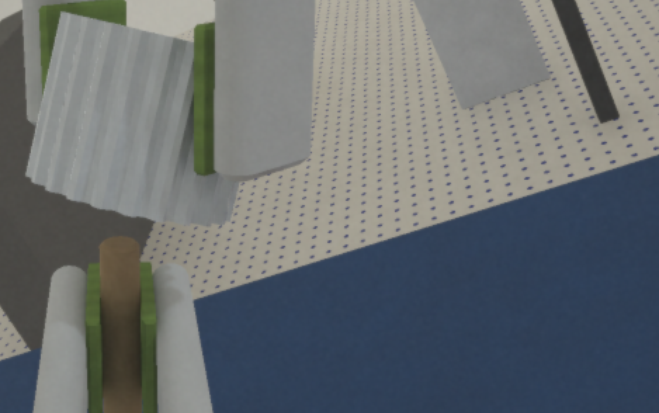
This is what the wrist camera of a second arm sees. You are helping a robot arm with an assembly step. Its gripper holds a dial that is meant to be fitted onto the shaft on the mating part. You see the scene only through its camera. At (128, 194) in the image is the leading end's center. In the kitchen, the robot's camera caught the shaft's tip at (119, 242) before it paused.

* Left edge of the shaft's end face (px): (103, 242)
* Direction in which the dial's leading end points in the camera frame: [-0.22, 0.97, 0.11]
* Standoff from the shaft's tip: 6.7 mm
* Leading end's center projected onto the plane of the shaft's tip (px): (129, 243)
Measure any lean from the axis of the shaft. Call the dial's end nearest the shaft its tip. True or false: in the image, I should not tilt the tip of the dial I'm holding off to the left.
True
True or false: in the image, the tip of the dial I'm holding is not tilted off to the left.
False
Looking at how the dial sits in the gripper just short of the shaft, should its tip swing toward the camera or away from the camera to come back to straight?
Its tip should swing 7° away from the camera.
